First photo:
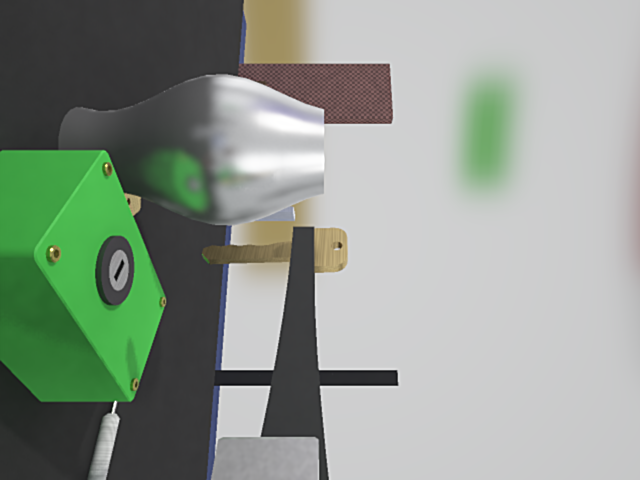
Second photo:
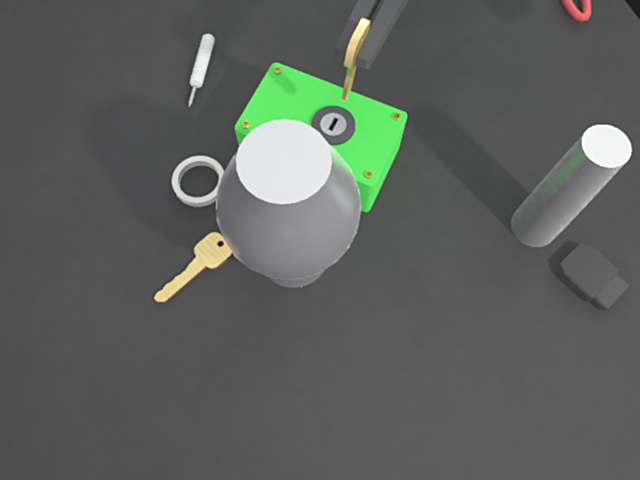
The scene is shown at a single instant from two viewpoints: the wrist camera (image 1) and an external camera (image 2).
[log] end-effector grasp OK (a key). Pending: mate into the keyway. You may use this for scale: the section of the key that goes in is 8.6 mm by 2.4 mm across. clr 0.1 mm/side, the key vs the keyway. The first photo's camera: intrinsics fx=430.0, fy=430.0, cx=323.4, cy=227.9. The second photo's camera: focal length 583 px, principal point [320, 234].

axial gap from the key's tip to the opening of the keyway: 31.2 mm
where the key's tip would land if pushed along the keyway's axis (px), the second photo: [341, 131]
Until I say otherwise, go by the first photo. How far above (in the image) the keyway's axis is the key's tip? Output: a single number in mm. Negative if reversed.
+6.0
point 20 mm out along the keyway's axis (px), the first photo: [174, 270]
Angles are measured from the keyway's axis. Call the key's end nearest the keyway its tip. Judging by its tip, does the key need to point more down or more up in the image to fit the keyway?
up
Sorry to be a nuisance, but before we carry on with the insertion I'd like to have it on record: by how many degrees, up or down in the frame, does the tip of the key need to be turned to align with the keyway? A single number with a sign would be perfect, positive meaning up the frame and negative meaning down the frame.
+2°
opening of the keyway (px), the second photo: [333, 124]
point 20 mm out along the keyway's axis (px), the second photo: [334, 103]
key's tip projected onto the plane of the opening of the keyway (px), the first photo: [115, 253]
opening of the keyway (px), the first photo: [119, 270]
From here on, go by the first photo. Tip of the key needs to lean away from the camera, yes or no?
No
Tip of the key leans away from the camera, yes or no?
Yes
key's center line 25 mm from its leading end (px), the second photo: [351, 68]
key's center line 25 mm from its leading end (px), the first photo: [272, 251]
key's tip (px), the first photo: [203, 253]
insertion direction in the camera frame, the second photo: [-0.01, 0.37, 0.93]
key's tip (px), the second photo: [344, 99]
